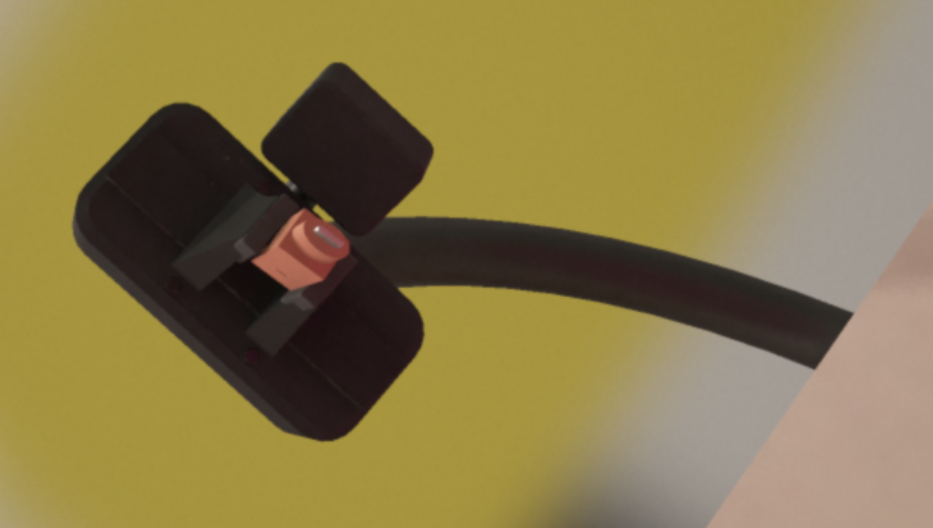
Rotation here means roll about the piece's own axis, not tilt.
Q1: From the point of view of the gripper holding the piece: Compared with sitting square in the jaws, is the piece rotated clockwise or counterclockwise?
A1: Clockwise
